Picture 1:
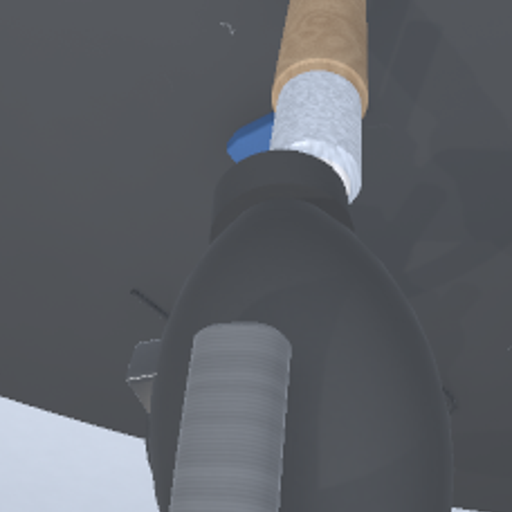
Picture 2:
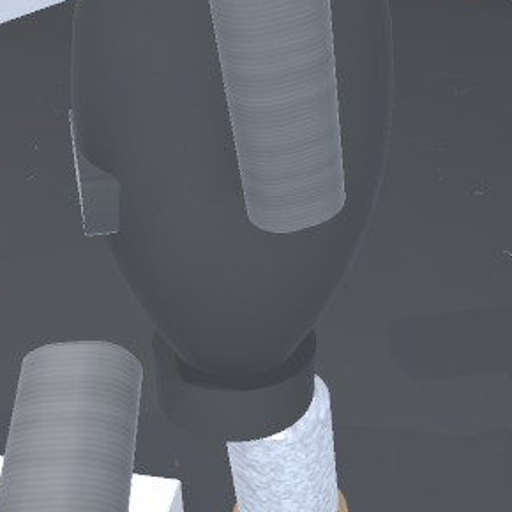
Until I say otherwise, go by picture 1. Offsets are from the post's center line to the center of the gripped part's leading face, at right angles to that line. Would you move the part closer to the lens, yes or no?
Yes

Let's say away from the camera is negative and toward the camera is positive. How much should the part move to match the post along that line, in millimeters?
+2 mm

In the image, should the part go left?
No

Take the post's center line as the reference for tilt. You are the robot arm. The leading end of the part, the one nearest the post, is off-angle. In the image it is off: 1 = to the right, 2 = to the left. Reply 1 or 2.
2

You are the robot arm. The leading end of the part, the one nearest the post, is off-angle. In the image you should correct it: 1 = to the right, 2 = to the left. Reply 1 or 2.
1

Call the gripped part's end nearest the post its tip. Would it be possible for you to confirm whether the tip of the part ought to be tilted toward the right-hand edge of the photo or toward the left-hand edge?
It ought to be tilted toward the right-hand edge.

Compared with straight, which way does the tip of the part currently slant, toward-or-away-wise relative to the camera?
Away from the camera

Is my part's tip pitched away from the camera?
Yes.

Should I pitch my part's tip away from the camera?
No.
